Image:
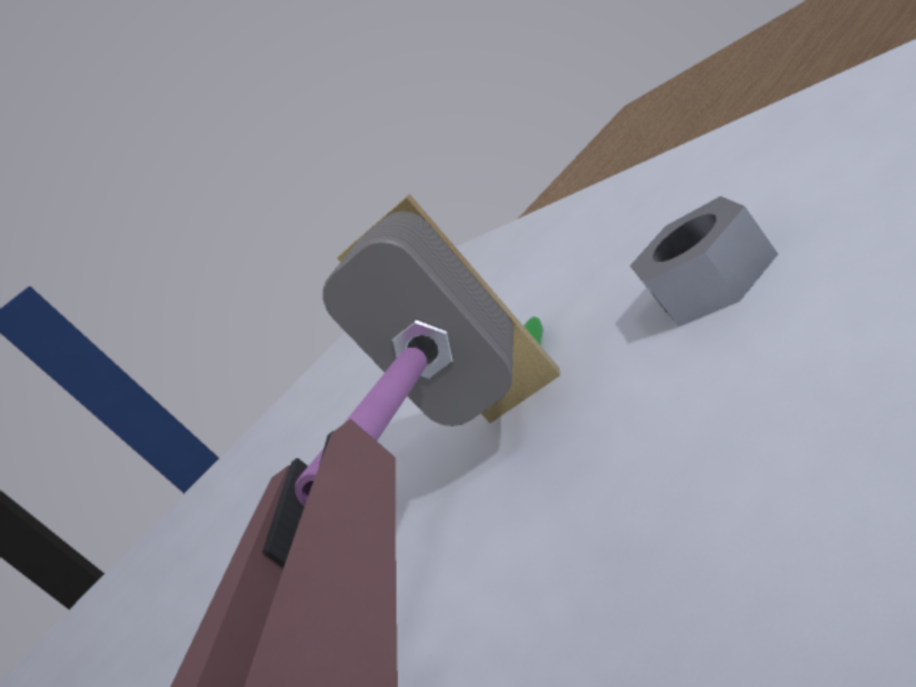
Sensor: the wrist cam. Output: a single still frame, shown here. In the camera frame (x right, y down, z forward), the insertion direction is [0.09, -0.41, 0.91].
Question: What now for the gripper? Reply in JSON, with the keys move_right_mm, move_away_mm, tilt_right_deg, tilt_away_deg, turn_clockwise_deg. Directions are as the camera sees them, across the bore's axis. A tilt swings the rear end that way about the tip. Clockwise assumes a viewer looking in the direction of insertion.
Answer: {"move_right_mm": 1.9, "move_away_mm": -2.6, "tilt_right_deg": 7, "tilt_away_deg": 5, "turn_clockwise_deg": 0}
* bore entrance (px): (422, 351)
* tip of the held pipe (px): (412, 361)
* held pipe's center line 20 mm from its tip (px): (396, 383)
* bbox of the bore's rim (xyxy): [406, 336, 438, 365]
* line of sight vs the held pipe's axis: 24°
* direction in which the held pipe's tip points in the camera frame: [0.17, -0.30, 0.94]
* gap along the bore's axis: 4.1 mm
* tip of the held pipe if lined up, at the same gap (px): (420, 356)
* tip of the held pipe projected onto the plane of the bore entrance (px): (414, 356)
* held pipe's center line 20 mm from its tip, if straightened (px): (402, 390)
